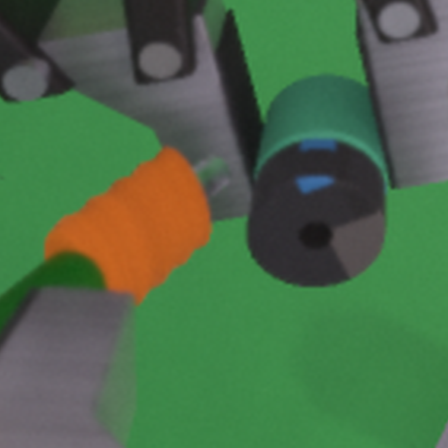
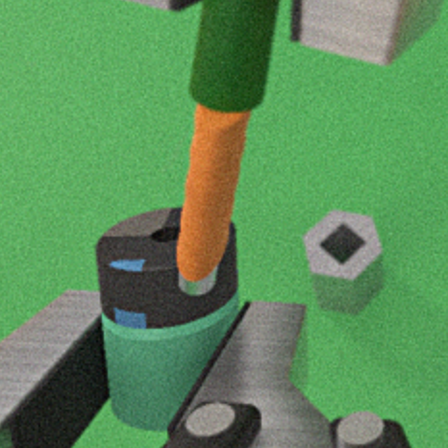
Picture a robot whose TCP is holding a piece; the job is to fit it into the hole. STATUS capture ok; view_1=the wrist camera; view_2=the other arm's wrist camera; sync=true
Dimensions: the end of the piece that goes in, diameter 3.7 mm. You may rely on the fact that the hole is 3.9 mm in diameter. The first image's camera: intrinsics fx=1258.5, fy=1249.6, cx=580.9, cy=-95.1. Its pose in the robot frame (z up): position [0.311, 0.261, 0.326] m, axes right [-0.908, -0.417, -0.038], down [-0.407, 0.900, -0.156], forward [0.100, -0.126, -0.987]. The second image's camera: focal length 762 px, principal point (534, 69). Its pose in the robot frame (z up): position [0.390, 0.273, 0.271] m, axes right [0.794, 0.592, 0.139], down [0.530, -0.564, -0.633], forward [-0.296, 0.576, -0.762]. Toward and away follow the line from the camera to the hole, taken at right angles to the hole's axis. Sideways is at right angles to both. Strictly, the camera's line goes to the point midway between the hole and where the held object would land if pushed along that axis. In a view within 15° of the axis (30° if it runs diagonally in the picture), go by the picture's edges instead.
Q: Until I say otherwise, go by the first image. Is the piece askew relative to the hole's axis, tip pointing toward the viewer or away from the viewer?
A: Away

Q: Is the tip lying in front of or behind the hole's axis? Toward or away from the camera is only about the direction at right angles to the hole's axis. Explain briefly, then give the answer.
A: The first image: tip at (215, 172), hole at (315, 235)
The second image: tip at (196, 282), hole at (167, 234)
Let g be the gap along the axis, d the offset away from the first image's camera, and s the offset to the right in the first image
s ≈ -12.0 mm
In the first image it looks -6.3 mm out along the axis: 0.62 g + 0.78 d + 0.05 s = -6.3
In the second image it looks -5.6 mm out along the axis: 0.89 g + 0.32 d + 0.33 s = -5.6
Solving: g = 1.1 mm, d = -8.2 mm
=> In front

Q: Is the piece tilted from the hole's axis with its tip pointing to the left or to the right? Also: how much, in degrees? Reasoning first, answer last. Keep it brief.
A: Tip at (215, 172)
20 mm back along its center line: (116, 250)
If it were straight, that would be at (186, 296)
The difference has a component of 76.9 px to the left
At about 11.03 px/mm, that's 76.9 / 11.03 = 7.0 mm
Its rear end leans asin(7.0 / 20) = 20° that way, so its tip points to the right
=> Right, 20°

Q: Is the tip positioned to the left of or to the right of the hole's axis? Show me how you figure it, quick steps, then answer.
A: Tip at (215, 172), hole at (315, 235)
Gap along the axis ≈ 1.1 mm
Pushed straight in, it lands at (216, 166)
Its miss has a component of 109.0 px to the left
Scale that way ≈ 9.12 px/mm
Offset = 109.0 / 9.12 = 12.0 mm
=> Left
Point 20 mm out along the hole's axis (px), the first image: (303, 362)
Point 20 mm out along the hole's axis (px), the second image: (156, 80)
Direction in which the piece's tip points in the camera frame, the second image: [-0.33, 0.79, 0.52]
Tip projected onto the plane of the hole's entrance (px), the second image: (197, 290)
